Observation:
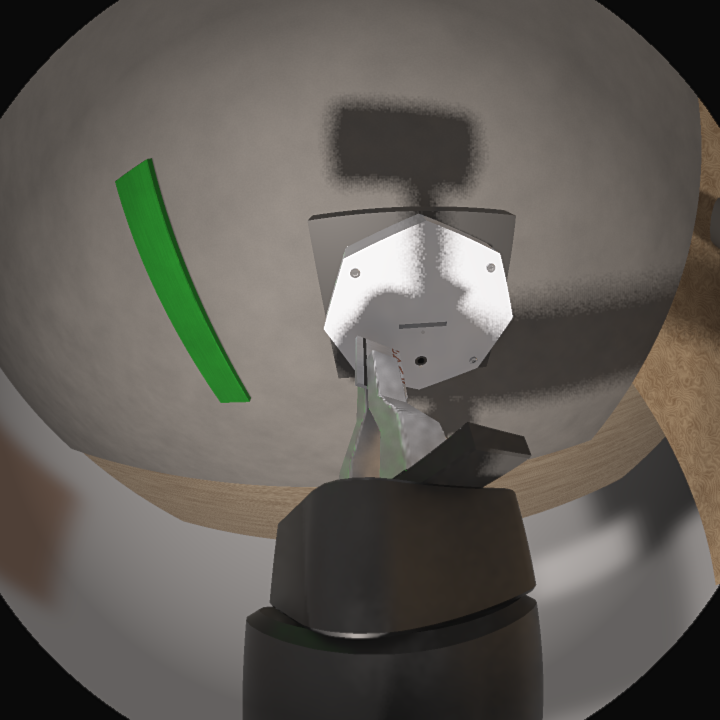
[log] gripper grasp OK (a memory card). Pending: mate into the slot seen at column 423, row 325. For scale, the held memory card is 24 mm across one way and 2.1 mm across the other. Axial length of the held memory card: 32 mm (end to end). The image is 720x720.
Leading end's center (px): (377, 344)
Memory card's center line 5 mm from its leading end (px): (378, 351)
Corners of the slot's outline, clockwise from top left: (399, 324), (446, 321), (446, 326), (399, 329)
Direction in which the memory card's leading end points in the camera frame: [0.00, -0.65, 0.76]
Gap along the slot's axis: 3 mm
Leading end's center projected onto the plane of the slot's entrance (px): (377, 341)
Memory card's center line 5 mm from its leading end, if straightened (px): (378, 351)
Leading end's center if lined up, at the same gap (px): (424, 328)
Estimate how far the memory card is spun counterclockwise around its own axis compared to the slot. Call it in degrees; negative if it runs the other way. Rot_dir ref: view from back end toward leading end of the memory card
-31
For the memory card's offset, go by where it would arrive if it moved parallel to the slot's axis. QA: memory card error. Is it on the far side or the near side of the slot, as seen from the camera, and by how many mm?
Far side, 4 mm
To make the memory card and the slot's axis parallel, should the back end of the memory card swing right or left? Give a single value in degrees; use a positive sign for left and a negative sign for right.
0
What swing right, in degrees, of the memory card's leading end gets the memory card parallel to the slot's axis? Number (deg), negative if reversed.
0
